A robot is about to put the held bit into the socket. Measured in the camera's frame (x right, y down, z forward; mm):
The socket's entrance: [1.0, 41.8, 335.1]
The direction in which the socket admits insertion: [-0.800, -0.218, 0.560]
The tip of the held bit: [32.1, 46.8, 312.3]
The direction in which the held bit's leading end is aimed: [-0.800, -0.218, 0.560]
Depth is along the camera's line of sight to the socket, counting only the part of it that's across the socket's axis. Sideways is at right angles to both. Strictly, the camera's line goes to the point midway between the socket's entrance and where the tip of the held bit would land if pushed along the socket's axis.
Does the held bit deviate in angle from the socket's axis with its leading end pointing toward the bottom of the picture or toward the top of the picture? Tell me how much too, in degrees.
0°
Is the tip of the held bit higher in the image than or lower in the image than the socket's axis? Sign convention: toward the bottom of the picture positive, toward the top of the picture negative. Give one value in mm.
-3
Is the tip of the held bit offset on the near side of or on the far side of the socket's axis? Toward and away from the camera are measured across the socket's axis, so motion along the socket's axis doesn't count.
Near side
